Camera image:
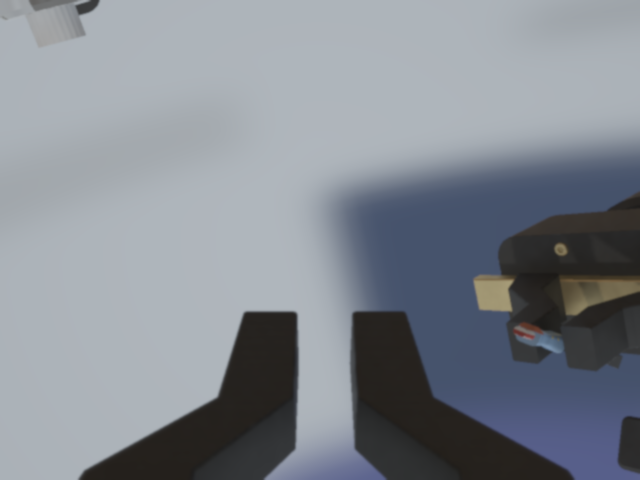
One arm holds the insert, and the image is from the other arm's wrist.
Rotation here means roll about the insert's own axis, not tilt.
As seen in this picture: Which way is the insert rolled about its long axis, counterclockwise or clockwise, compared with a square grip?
clockwise
